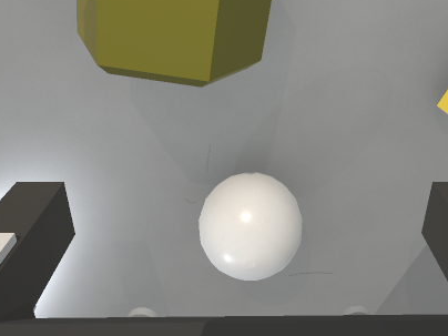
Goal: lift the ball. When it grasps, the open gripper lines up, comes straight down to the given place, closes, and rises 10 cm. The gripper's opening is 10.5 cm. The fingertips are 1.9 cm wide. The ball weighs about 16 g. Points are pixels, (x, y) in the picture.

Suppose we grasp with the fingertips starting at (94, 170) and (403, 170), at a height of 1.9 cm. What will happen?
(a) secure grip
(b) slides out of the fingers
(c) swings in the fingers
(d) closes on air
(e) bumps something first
b
